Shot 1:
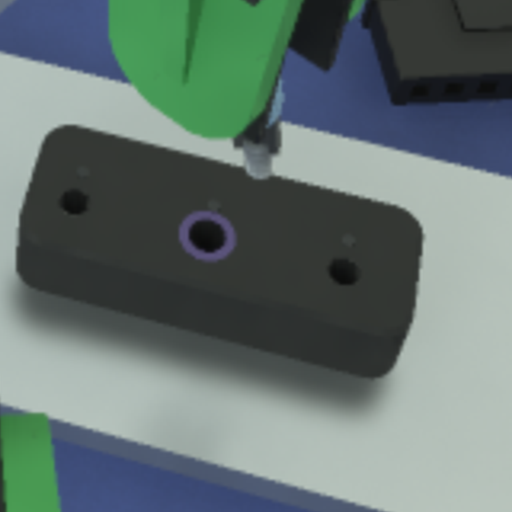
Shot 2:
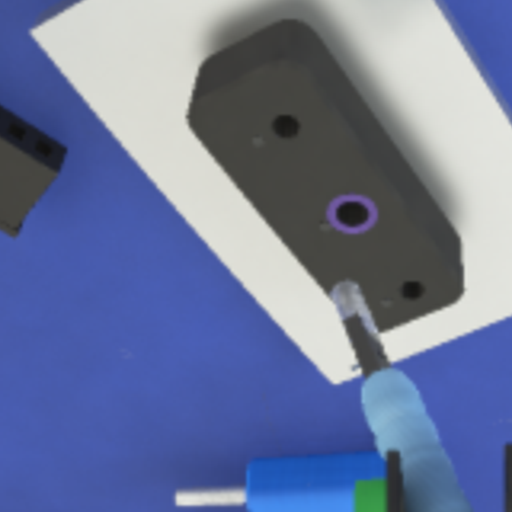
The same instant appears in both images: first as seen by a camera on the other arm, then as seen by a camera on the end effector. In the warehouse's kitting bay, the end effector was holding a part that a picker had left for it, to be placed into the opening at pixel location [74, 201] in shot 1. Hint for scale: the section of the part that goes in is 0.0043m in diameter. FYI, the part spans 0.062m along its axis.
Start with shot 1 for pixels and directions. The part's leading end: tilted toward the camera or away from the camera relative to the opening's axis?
away
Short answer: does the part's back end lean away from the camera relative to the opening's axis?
no
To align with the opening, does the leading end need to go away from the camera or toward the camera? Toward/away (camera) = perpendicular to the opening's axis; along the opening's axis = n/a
away
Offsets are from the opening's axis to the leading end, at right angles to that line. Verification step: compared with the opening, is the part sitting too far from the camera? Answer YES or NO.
NO
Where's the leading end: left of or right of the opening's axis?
right
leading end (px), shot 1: (260, 164)
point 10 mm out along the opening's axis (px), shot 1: (78, 164)
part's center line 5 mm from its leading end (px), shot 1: (258, 151)
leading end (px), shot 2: (344, 290)
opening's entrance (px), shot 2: (412, 290)
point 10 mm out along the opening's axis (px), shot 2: (413, 330)
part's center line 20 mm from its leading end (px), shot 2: (384, 385)
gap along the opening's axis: 2.47 cm
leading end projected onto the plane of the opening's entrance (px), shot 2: (349, 188)
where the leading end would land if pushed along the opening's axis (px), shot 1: (236, 257)
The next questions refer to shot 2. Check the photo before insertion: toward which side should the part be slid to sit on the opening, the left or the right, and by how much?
The right, 11.0 mm
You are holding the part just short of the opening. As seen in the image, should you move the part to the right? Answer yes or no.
Yes
